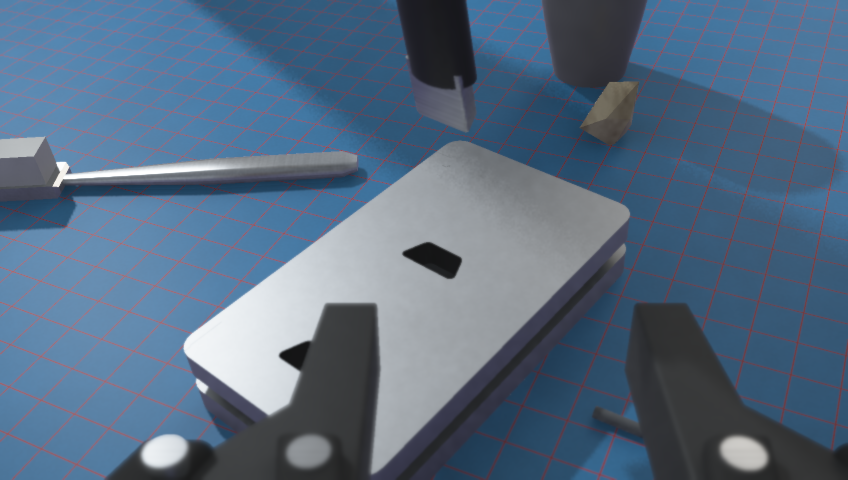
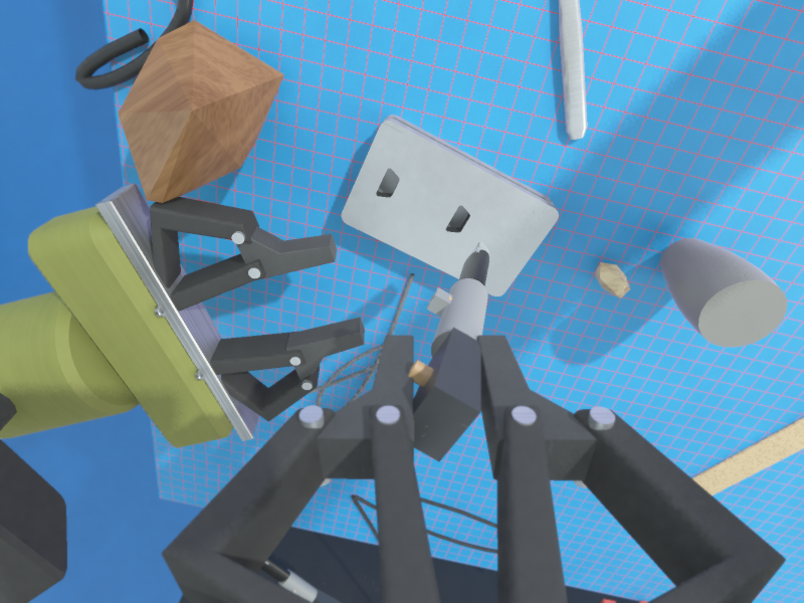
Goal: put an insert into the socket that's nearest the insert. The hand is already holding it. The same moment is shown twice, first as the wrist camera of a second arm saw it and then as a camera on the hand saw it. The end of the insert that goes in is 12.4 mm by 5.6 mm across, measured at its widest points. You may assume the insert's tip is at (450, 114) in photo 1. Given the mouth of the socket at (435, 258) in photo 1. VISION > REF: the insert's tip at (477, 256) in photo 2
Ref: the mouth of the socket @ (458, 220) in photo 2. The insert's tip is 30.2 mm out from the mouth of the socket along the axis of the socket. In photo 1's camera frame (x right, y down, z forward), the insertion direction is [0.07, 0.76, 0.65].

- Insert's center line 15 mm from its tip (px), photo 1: (438, 48)
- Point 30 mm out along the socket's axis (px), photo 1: (425, 135)
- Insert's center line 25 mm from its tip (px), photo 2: (471, 282)
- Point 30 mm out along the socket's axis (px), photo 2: (459, 248)
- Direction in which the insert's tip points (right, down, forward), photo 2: [0.23, -0.44, 0.87]
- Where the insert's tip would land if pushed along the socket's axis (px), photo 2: (474, 227)
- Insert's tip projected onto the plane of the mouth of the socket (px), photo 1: (457, 237)
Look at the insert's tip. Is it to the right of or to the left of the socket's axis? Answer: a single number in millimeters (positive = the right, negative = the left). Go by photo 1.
5
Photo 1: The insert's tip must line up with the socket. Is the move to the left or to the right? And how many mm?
5 mm left
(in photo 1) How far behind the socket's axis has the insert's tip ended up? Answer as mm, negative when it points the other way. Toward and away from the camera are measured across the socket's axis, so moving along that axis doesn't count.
6
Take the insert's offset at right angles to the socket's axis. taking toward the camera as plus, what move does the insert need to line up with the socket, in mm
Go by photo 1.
+6 mm
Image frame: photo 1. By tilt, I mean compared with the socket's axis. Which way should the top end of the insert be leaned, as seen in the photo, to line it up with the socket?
Right
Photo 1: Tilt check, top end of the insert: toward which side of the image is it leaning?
Left
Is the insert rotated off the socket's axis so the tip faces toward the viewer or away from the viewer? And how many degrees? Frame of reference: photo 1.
7° away
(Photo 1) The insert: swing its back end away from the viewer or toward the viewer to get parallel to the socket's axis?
Away
